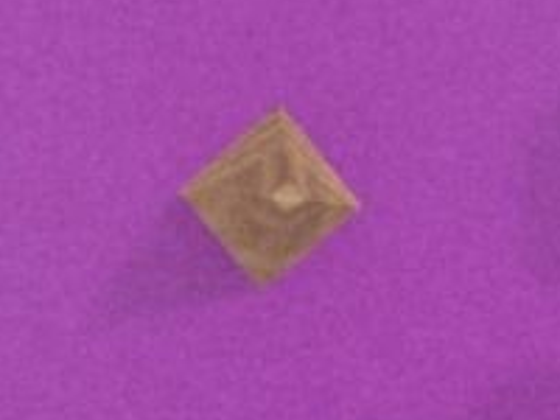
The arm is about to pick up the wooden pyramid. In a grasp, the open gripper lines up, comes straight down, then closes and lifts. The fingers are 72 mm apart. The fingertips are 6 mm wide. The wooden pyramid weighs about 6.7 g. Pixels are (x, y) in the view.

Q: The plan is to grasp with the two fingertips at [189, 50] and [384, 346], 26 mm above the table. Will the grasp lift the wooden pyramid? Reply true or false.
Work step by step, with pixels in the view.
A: Way in: clear.
The fingers overlap it by 6 mm from their tips.
Width at the pads: 8 mm
Once gripped, the pads press on it about 20° from head-on.
Weight: about 6.7 g
Center of mass: [275, 198], 1 mm horizontally from the middle of where it's gripped
The pads can hold that.
Answer: true
